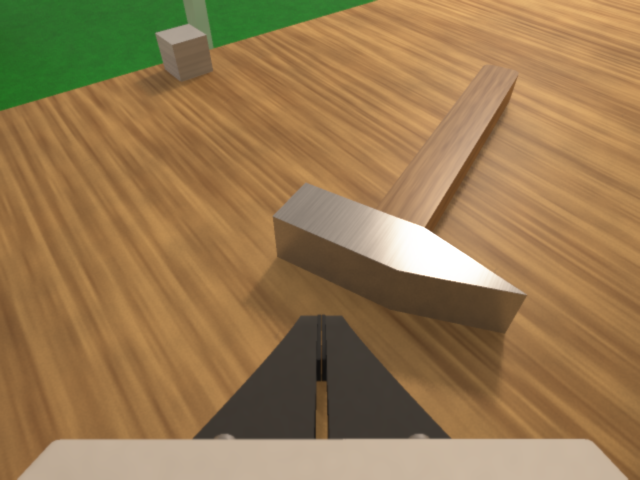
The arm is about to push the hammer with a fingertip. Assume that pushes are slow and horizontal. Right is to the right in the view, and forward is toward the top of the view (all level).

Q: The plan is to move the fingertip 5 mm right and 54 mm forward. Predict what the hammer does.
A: It slides, and turns clockwise by about 20° (seen from above).

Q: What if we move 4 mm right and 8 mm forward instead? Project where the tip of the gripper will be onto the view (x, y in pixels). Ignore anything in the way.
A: (330, 307)

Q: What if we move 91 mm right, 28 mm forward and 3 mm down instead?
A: (530, 271)
